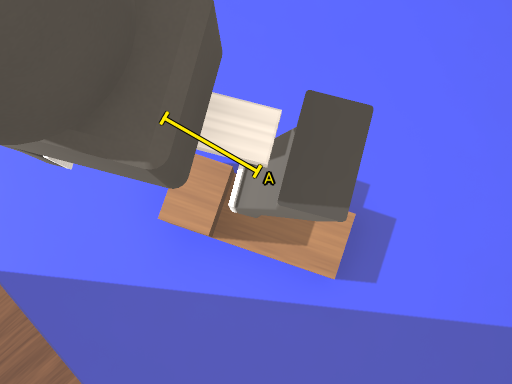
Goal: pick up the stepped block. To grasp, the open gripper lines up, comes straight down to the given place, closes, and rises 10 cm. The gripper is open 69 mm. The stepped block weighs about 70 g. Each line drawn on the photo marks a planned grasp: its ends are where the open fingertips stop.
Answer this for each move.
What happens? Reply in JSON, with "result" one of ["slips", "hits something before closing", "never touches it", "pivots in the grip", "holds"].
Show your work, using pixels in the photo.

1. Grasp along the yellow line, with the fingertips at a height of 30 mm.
Open fingertips: [164, 118] and [257, 171]
Way in: clear.
The fingers overlap it by 13 mm from their tips.
They meet a corner or a slope.
That's too steep for friction to hold.
Answer: {"result": "slips"}
